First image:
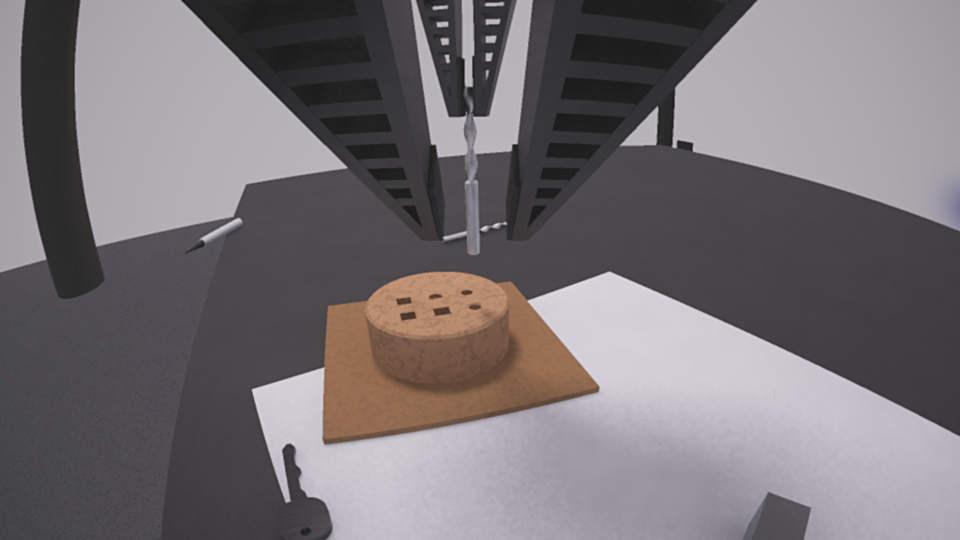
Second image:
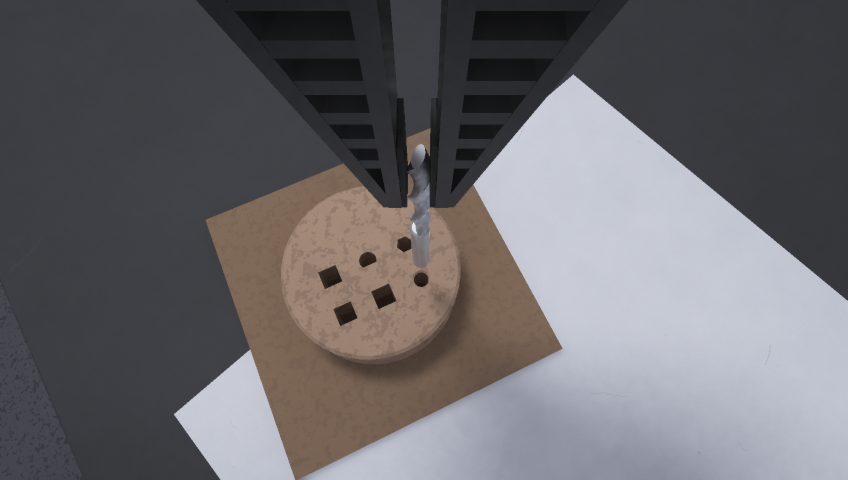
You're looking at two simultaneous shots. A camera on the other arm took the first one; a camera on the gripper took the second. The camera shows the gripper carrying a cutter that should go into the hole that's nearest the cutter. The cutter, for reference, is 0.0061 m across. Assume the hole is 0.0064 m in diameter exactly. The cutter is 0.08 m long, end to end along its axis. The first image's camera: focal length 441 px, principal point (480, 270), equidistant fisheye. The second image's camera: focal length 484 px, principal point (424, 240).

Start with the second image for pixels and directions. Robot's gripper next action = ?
It's lined up and straight, so slide it straight in.

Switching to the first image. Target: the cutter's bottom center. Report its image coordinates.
(473, 253)

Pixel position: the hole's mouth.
(474, 306)

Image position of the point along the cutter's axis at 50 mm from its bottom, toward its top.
(470, 151)

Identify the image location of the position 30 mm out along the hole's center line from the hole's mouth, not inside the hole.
(473, 252)

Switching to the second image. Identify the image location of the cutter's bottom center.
(421, 260)

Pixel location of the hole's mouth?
(421, 279)

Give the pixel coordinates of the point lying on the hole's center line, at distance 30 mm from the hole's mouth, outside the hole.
(420, 259)

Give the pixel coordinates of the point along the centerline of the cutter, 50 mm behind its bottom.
(419, 209)

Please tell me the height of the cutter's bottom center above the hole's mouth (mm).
29.4 mm

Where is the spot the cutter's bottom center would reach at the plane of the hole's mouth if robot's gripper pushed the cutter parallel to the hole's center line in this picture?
(421, 279)

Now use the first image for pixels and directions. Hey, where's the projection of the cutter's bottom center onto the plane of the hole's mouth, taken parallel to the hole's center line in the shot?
(475, 306)
